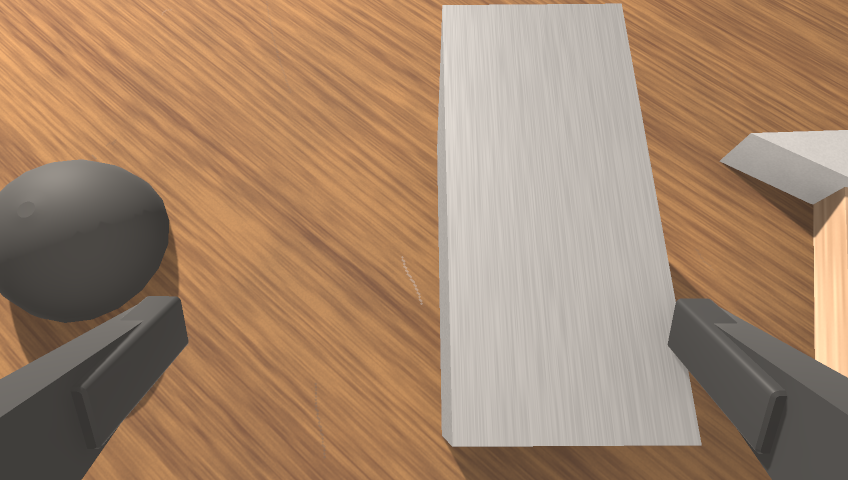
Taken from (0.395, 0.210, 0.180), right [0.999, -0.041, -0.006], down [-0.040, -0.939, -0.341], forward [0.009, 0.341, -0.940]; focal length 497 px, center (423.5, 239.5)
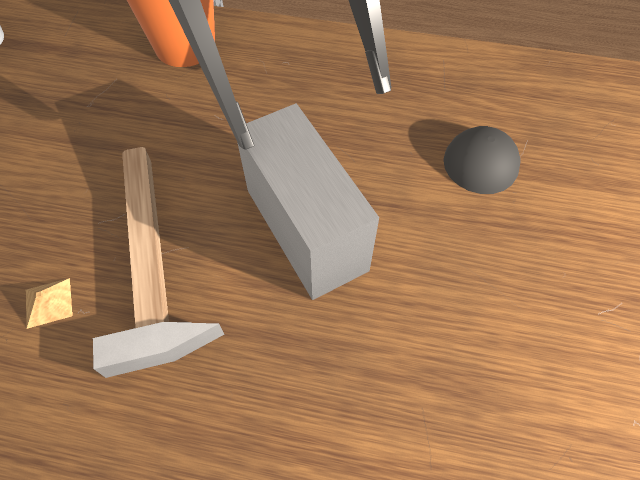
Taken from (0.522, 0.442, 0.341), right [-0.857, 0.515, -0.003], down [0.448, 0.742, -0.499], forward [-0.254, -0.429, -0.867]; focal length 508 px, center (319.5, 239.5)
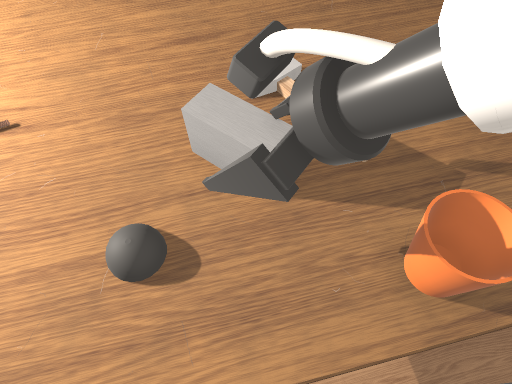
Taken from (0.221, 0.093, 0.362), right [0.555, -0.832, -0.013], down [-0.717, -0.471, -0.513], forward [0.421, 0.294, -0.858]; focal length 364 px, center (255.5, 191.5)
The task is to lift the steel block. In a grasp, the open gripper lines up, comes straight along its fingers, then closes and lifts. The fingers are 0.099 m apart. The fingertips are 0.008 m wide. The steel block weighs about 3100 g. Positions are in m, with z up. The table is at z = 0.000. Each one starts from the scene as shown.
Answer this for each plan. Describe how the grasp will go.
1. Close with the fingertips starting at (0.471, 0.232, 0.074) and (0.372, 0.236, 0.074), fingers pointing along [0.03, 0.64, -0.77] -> It slips out of the fingers as they lift.
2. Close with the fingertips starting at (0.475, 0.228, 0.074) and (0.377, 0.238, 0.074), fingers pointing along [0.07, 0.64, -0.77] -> It slips out of the fingers as they lift.
